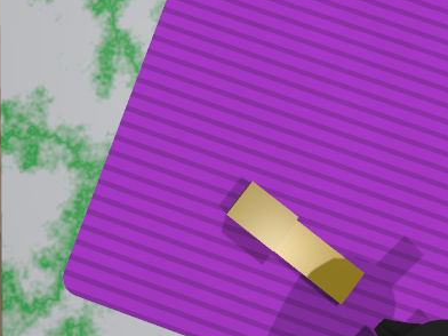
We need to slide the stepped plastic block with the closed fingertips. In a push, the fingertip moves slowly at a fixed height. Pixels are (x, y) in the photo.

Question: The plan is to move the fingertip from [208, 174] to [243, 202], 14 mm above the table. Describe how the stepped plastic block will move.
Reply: It slides along with almost no turn.
